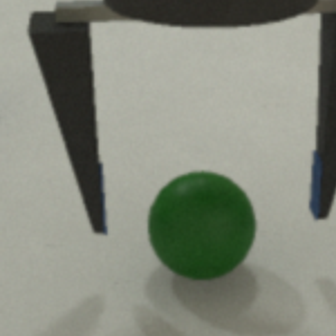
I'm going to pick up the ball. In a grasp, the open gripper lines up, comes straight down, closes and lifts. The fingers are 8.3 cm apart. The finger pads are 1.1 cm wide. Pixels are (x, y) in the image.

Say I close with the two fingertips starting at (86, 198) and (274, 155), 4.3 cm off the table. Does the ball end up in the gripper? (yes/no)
no
